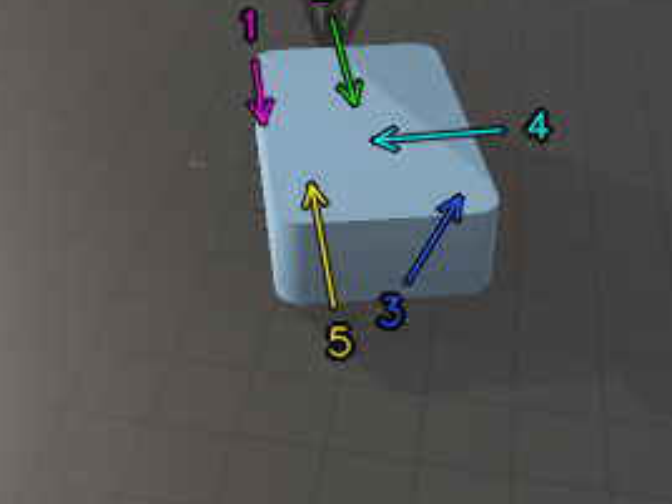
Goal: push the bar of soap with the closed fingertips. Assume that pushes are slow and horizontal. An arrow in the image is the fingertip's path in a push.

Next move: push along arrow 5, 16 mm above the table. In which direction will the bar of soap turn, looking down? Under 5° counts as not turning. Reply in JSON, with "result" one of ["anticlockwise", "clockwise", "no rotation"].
{"result": "clockwise"}
